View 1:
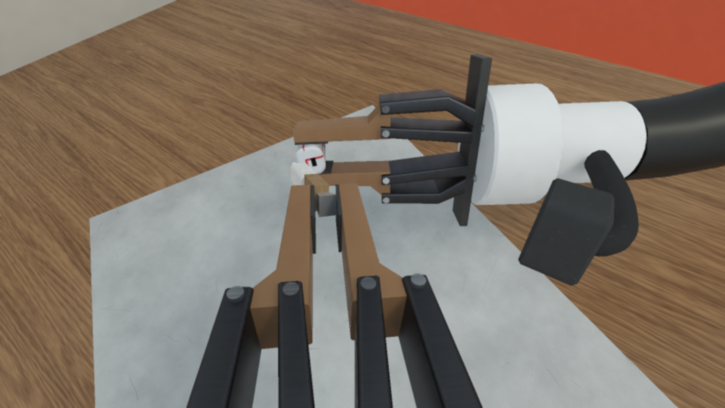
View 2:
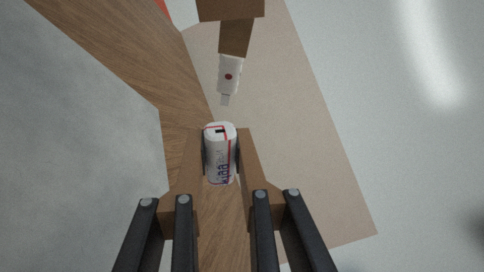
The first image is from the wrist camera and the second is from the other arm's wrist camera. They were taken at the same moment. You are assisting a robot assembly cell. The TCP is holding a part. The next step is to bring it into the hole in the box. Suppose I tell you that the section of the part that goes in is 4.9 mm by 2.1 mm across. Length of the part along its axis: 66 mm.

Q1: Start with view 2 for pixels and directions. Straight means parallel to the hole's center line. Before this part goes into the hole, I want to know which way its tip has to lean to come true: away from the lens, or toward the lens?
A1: Toward the lens

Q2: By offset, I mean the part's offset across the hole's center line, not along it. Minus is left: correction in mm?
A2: -2.3 mm

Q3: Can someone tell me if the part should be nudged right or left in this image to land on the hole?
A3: It should be nudged left.

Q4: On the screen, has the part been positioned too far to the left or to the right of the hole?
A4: It has been positioned too far to the right.

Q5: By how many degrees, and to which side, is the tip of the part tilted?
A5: 5° to the left

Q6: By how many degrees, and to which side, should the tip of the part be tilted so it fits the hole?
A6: 5° to the right

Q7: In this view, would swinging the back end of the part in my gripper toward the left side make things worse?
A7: No

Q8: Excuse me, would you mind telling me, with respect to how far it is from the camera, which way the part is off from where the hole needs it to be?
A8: Too far from the camera
